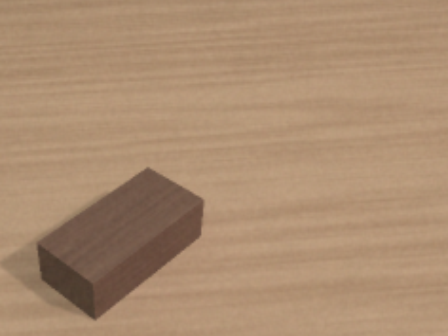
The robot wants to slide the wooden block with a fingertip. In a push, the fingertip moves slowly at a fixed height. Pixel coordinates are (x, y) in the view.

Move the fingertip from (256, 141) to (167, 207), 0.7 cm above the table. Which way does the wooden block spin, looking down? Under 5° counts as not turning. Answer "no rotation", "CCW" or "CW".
no rotation

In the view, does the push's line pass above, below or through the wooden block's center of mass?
Through it

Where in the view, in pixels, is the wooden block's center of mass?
(123, 239)

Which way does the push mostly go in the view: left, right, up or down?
left
